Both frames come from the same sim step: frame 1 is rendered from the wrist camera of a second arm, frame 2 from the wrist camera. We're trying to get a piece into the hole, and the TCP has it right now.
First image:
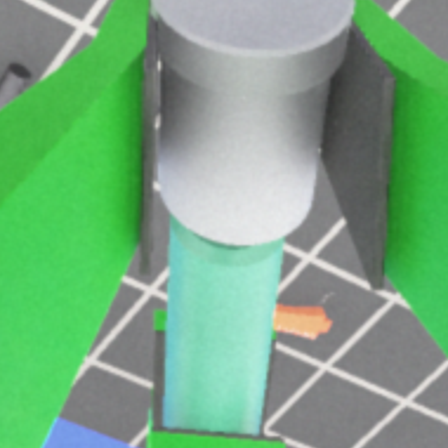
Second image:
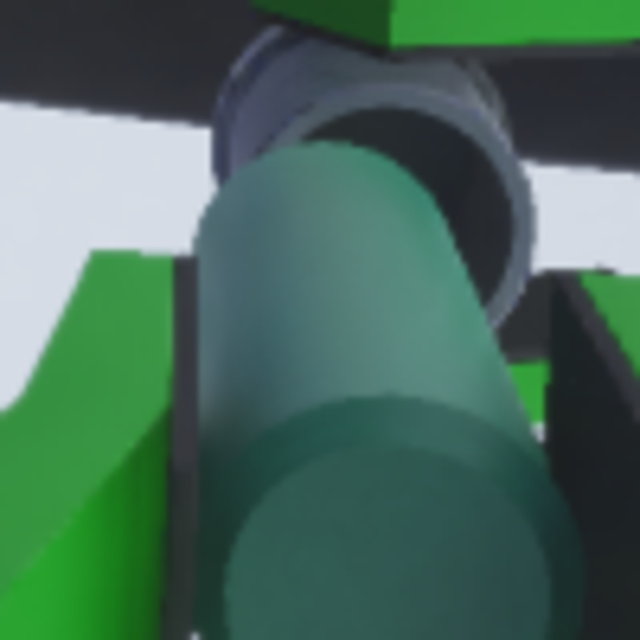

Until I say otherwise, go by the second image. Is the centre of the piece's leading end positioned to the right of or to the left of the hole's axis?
Left

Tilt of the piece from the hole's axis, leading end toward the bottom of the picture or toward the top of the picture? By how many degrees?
0.0°

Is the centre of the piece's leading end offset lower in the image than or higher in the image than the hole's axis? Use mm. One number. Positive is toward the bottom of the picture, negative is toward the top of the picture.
0
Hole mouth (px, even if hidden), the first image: (234, 184)
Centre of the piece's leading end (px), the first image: (228, 211)
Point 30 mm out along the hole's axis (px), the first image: (224, 305)
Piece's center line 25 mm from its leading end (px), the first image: (220, 305)
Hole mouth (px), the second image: (385, 231)
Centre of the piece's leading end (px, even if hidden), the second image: (319, 265)
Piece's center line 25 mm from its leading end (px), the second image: (337, 356)
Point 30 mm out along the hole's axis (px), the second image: (417, 330)
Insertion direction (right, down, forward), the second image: [0.12, -0.18, 0.98]
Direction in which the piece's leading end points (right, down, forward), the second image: [0.12, -0.18, 0.98]
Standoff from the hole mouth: 13 mm
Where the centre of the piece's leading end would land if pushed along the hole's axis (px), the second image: (311, 226)
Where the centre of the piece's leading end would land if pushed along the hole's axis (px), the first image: (232, 156)
